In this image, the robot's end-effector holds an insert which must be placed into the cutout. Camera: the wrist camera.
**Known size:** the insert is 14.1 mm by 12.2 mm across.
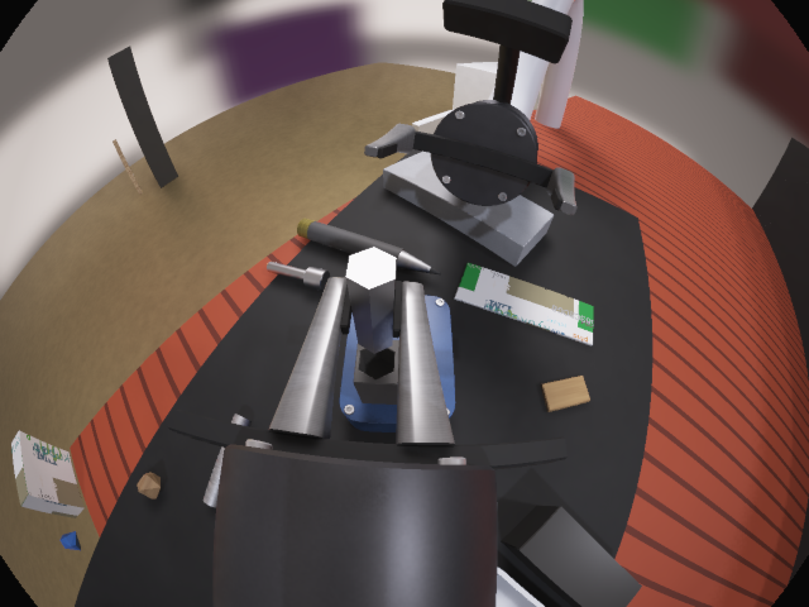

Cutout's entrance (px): (376, 360)
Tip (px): (375, 336)
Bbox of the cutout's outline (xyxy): [358, 343, 394, 378]
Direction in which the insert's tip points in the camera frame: [-0.05, 0.55, 0.83]
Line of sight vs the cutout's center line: 24°
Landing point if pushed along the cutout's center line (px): (378, 351)
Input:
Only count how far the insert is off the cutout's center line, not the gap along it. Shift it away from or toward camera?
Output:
Toward
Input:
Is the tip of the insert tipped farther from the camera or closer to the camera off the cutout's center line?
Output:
Farther
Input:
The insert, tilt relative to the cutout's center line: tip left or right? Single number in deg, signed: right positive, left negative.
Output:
-2
